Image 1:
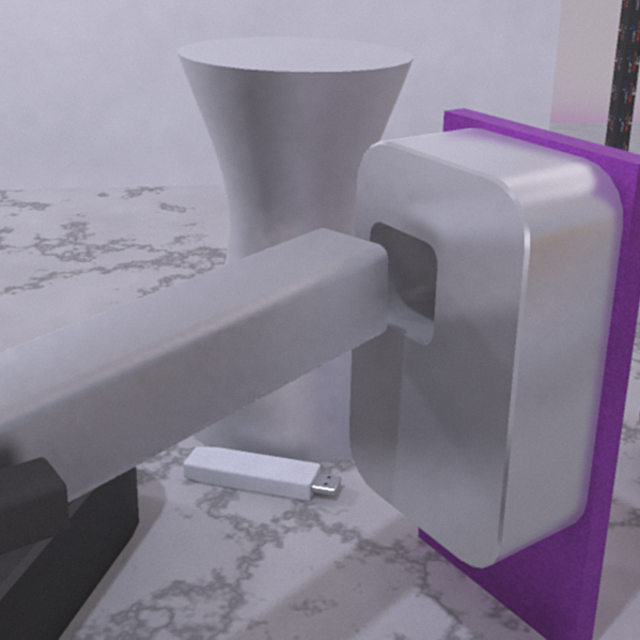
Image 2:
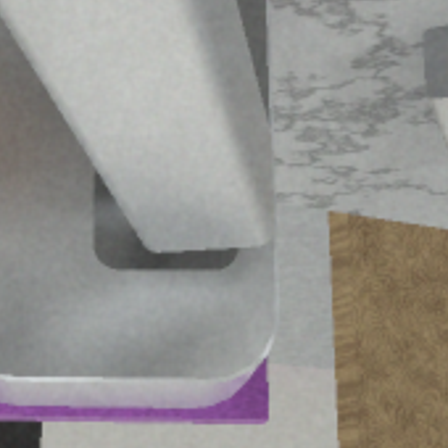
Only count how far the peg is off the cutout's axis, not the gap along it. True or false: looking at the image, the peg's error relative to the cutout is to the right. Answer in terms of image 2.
True

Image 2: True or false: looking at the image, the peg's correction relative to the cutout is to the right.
False

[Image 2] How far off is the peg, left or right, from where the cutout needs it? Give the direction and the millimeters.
5.5 mm right

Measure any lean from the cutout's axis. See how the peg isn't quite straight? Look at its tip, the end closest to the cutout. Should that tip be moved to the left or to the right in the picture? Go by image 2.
Left

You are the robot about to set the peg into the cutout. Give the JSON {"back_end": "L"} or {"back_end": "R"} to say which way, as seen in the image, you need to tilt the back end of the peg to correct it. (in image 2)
{"back_end": "R"}
